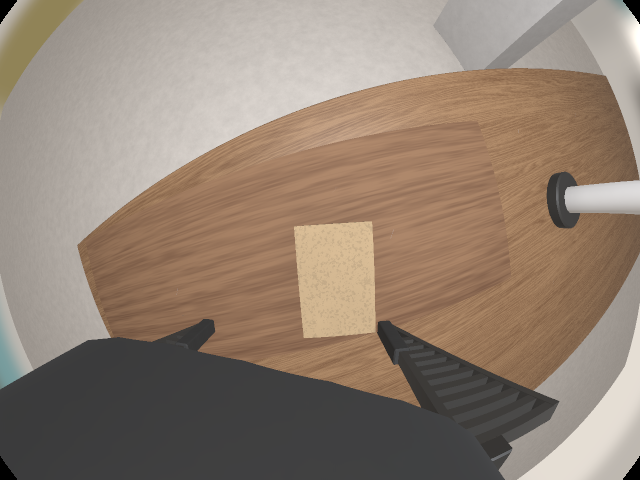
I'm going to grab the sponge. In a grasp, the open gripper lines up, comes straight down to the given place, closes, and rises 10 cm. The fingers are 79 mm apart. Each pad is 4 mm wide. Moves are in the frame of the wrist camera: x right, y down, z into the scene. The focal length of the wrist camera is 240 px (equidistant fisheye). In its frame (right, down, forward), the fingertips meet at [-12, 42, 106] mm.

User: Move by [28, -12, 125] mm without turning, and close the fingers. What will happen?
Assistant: It's held firmly, and lifts cleanly.

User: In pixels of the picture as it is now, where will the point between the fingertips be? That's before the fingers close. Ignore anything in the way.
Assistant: [335, 270]
